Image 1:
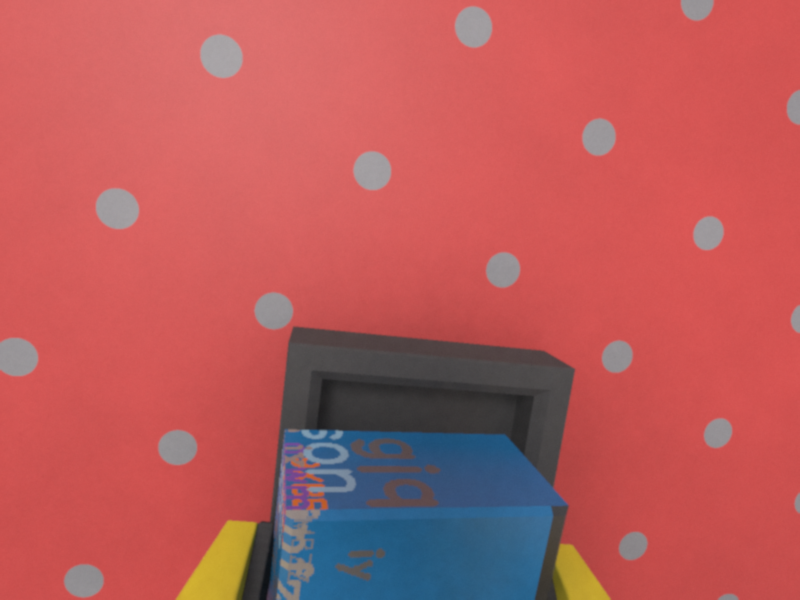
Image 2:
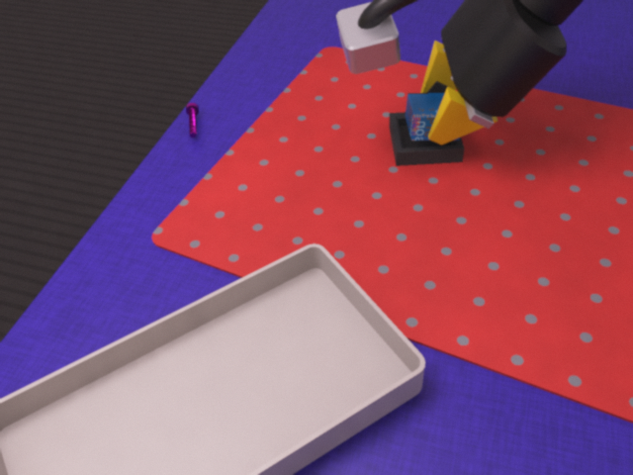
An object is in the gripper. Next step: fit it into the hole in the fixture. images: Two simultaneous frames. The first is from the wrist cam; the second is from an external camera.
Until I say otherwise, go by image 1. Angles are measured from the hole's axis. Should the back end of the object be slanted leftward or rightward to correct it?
It should be slanted leftward.

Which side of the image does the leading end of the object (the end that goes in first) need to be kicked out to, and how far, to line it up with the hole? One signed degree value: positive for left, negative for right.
-4°

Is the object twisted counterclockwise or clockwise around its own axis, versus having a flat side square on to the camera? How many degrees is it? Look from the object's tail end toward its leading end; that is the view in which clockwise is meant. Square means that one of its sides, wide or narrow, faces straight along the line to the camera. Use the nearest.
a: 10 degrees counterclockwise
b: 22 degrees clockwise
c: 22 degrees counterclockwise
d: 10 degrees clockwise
b

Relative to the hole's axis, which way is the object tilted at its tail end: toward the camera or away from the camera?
away

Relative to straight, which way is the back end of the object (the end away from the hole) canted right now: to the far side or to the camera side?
Far side

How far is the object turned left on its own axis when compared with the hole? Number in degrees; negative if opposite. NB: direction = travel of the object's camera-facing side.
0

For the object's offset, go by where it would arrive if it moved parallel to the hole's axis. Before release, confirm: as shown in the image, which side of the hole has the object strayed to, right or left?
Left

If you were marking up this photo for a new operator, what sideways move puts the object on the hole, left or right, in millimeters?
Right, 7 mm

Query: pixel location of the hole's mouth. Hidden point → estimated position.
[419, 495]

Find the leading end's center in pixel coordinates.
[384, 529]

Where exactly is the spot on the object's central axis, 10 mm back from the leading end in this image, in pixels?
[398, 573]

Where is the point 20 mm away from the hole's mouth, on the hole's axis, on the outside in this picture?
[445, 569]

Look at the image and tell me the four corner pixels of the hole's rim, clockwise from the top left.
[322, 382], [538, 399], [504, 594], [298, 592]

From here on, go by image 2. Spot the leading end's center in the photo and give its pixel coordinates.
[431, 128]

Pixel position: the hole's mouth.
[425, 129]

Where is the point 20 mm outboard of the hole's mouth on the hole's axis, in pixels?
[427, 108]

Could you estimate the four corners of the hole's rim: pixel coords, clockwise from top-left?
[397, 116], [446, 113], [454, 143], [403, 146]

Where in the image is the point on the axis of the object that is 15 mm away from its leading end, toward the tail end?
[433, 111]

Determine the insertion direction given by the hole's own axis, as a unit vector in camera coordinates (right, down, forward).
[0.05, 0.69, 0.72]

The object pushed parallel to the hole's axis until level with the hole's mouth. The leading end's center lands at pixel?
[430, 134]

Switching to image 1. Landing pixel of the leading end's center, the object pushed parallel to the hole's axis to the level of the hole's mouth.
[380, 509]

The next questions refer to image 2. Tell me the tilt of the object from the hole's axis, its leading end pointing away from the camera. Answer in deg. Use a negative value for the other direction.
-6

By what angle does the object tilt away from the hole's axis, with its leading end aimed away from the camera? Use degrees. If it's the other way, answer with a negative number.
-6
